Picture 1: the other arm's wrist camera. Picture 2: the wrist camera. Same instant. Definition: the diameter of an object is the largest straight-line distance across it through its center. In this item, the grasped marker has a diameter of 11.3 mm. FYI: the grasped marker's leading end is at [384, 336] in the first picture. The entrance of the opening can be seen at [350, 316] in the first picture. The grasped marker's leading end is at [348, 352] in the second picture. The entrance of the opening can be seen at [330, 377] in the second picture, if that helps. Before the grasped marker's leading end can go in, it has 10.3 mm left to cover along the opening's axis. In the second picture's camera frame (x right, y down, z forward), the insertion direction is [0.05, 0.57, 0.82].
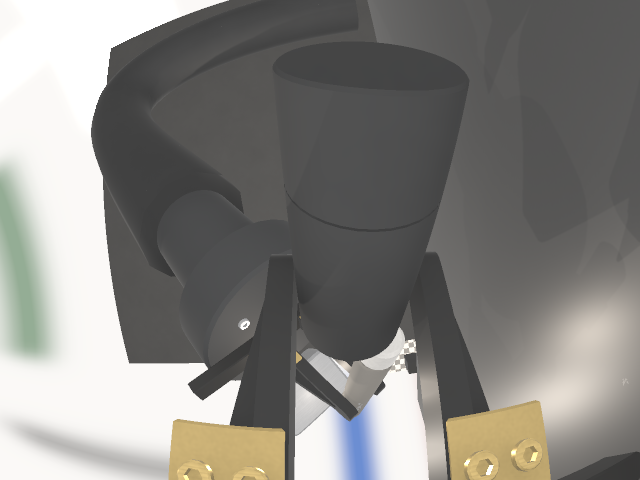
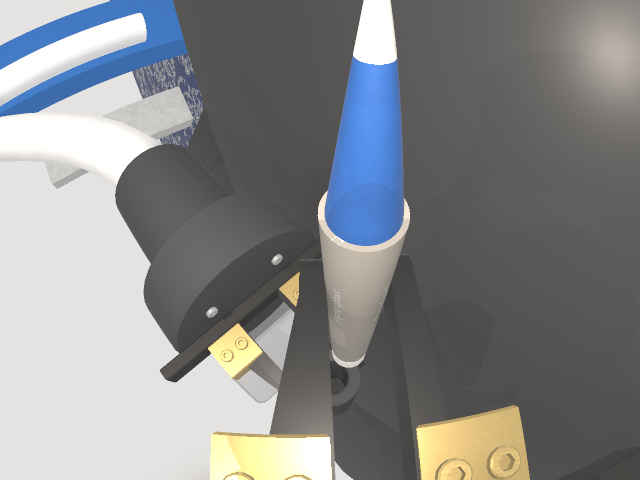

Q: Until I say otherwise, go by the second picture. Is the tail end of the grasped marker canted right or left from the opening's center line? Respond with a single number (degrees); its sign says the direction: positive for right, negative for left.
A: -1
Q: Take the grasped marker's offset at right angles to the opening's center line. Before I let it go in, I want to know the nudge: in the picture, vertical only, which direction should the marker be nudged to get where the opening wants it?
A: Down
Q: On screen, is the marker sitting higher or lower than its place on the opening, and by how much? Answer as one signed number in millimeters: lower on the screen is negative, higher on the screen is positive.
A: +6.8 mm
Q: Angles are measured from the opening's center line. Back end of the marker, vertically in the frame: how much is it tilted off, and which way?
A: 3°, down
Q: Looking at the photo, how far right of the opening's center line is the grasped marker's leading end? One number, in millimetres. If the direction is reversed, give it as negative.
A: 6.4
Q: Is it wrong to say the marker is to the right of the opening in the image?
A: No
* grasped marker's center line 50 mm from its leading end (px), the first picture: [359, 390]
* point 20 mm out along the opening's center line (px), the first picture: [346, 352]
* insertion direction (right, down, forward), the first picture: [-0.02, -0.69, -0.72]
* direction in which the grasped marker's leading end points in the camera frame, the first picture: [0.02, -0.67, -0.74]
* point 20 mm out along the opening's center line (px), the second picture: [329, 365]
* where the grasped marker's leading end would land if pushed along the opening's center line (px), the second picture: [347, 359]
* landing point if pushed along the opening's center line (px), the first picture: [391, 316]
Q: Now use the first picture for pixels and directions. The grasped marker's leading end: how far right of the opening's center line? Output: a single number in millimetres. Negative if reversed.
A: 9.1
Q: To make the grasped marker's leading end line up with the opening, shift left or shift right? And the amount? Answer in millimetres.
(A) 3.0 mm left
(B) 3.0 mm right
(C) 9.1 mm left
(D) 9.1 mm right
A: C
